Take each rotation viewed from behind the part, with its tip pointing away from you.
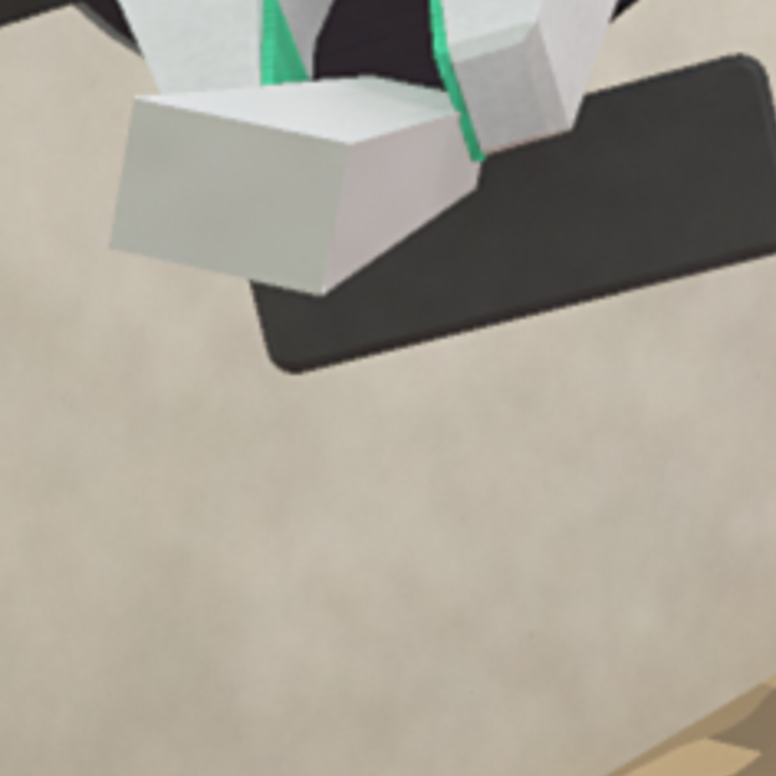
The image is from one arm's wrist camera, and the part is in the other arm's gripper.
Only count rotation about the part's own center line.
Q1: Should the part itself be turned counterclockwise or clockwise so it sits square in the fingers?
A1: Clockwise
